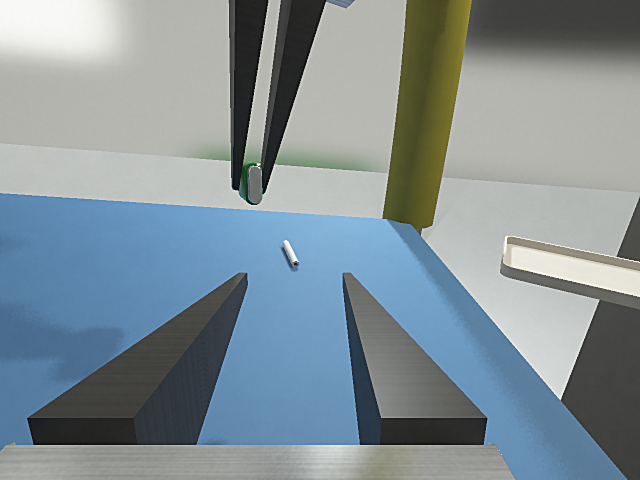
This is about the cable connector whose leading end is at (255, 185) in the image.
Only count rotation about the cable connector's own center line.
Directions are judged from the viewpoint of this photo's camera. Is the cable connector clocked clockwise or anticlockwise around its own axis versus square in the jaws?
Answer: Anticlockwise
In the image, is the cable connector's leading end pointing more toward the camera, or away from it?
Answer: Toward
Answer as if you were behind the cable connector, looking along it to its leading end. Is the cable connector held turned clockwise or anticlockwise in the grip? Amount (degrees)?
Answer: Clockwise, 10 degrees
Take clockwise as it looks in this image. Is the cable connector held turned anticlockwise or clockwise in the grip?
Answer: Anticlockwise
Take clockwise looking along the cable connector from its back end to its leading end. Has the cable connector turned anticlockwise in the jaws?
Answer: No
